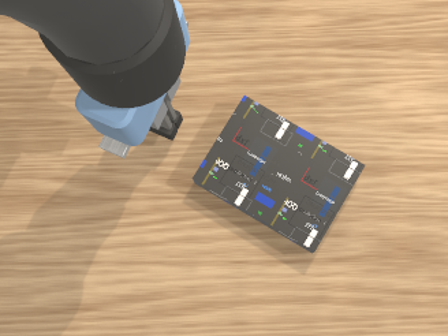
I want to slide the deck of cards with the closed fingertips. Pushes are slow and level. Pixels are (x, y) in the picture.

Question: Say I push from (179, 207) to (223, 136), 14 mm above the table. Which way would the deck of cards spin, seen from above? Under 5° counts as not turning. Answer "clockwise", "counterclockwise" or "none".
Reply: clockwise

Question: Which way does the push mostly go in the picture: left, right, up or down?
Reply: up
